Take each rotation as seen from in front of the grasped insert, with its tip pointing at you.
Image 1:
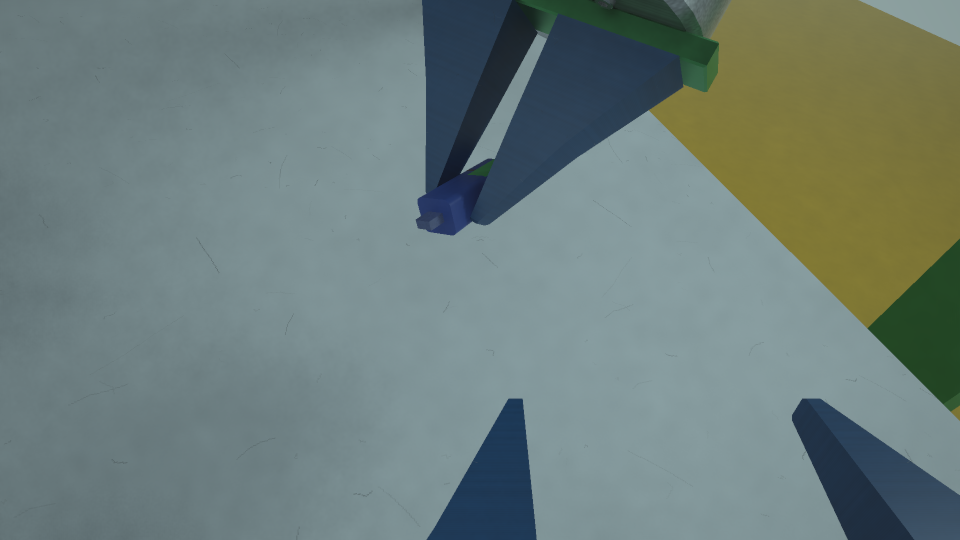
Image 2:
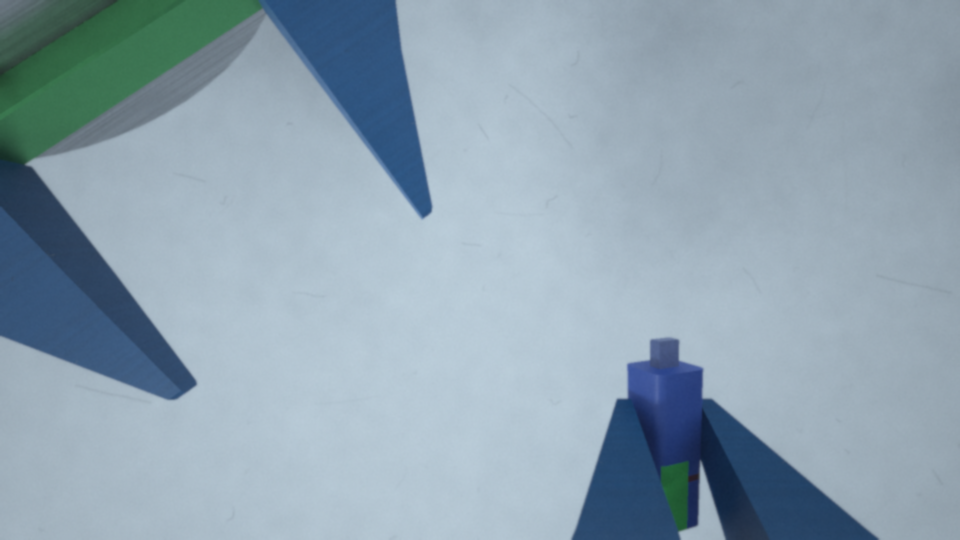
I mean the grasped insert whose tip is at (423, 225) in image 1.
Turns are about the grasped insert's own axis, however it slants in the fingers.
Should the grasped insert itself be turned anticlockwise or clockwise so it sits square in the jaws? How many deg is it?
clockwise, 22.7 degrees
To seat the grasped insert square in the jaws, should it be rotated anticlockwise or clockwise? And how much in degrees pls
clockwise, 22.7 degrees
